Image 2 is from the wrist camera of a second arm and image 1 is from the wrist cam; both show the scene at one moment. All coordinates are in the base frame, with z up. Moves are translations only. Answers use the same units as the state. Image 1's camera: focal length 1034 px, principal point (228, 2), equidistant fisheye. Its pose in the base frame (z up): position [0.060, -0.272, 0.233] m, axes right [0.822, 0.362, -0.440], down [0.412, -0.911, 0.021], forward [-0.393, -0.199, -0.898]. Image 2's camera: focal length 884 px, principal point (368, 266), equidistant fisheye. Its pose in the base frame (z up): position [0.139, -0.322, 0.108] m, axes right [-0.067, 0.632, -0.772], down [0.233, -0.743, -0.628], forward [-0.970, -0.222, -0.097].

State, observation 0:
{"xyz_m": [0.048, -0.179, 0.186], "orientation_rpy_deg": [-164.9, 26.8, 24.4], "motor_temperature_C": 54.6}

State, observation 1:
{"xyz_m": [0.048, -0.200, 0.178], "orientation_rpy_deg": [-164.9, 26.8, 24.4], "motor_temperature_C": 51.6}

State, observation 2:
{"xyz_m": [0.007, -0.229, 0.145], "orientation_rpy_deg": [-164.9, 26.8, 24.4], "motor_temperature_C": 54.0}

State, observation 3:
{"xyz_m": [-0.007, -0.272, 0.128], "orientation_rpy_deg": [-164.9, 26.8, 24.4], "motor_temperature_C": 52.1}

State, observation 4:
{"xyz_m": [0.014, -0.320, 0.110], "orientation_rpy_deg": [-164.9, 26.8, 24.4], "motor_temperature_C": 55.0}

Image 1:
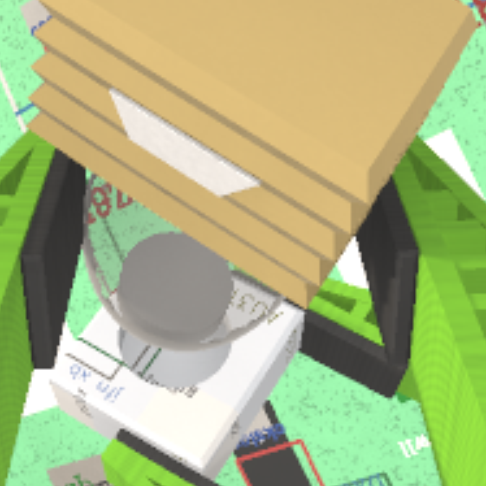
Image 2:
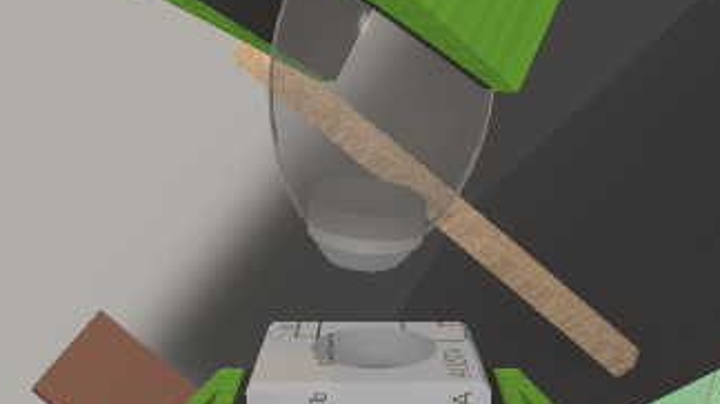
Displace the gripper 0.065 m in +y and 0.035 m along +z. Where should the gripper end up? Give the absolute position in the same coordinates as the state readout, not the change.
[0.014, -0.255, 0.145]

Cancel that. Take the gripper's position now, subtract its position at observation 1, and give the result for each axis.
[-0.034, -0.120, -0.068]

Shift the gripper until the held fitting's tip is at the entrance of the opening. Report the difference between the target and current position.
[-0.001, -0.010, -0.011]
